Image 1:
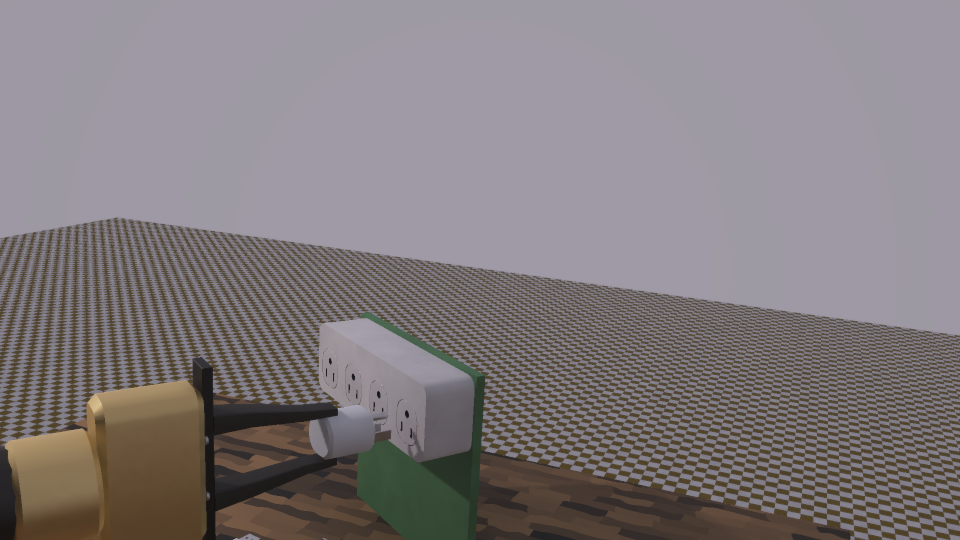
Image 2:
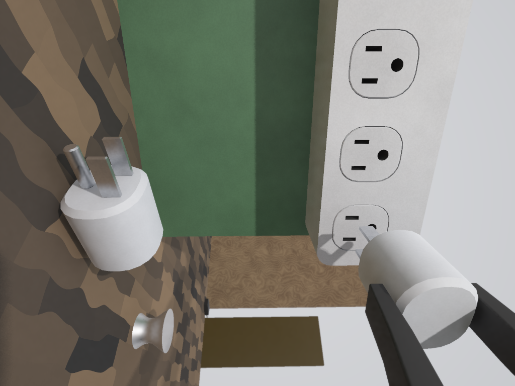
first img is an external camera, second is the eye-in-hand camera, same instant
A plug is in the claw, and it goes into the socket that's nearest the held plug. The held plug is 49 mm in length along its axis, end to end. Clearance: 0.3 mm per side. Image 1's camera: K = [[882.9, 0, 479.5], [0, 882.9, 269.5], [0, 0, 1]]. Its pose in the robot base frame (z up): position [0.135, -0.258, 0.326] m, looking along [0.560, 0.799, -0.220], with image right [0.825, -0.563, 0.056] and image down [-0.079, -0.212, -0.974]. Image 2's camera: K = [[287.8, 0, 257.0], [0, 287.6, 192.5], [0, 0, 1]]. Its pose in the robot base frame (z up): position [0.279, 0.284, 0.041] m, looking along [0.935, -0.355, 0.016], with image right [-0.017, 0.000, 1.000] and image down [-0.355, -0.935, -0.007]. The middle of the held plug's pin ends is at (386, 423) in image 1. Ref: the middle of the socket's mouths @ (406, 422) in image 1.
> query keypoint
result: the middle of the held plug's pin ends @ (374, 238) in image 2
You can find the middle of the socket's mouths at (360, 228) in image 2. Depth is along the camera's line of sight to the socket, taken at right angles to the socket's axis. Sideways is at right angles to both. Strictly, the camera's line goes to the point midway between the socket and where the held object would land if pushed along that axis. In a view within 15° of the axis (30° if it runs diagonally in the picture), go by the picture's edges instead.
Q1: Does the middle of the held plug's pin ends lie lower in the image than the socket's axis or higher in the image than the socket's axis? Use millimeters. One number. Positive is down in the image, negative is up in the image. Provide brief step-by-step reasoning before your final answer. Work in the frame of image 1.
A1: Leading end at (386, 423), socket at (406, 422)
Gap along the axis ≈ 14.1 mm
Pushed straight in, it lands at (405, 419)
Its miss has a component of 3.2 px up in the image
Scale that way ≈ 1.53 px/mm
Offset = 3.2 / 1.53 = 2.1 mm
Answer: -2.1
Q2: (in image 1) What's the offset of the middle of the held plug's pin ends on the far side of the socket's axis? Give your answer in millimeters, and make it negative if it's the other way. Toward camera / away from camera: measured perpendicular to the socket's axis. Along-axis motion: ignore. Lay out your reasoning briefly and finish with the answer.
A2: Image 1: leading end at (386, 423), socket at (406, 422)
Image 2: leading end at (374, 238), socket at (360, 228)
Let g be the gap along the axis, d the offset away from image 1's camera, and s the offset downward in image 1
s ≈ -2.1 mm
In image 1 it looks 13.1 mm out along the axis: 0.88 g + 0.47 d = 13.1
In image 2 it looks 7.2 mm out along the axis: 0.56 g - 0.81 d - 0.18 s = 7.2
Solving: g = 14.2 mm, d = 1.4 mm
Answer: +1.4
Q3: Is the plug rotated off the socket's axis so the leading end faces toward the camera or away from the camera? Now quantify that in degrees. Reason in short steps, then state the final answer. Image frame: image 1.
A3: If it were straight, the plug would be seen about 63° from end-on
It's seen about 60° from end-on
Its back end leans 63 - 60 = 3° toward the camera, so its leading end points away from the camera
Answer: Away, 3 degrees
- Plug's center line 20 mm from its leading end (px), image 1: (359, 428)
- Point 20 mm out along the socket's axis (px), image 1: (379, 428)
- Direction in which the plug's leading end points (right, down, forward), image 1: [0.80, -0.06, 0.60]
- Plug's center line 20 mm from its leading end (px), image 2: (394, 264)
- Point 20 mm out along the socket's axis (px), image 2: (375, 248)
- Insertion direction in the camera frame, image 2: [-0.02, -0.35, 0.93]
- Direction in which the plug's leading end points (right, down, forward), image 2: [-0.05, -0.40, 0.92]
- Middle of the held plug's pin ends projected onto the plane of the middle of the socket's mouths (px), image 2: (363, 224)
